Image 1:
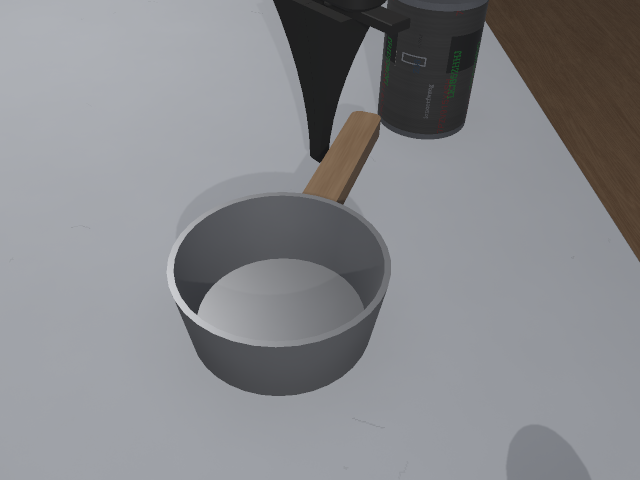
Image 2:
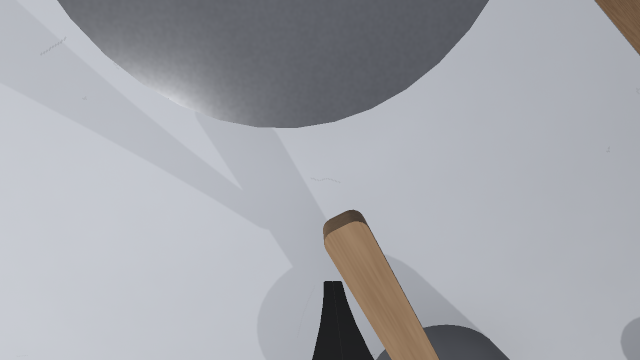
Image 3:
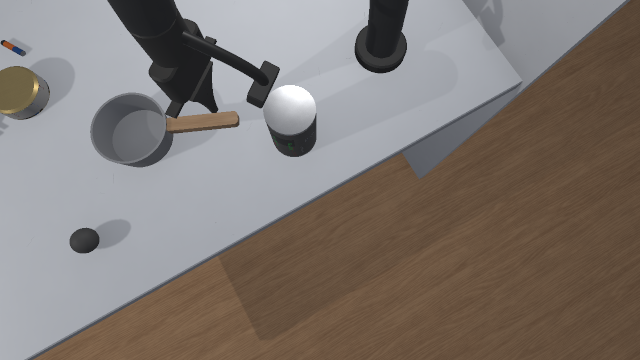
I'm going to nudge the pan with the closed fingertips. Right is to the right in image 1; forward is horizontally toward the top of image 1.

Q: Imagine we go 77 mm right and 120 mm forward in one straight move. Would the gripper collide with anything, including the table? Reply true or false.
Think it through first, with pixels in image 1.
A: Path of the gripper's tip: (319, 158) to (410, 79)
Height above the table: 24 mm to 24 mm
After 18 mm, a finger hits the pan at (344, 124).
Answer: true
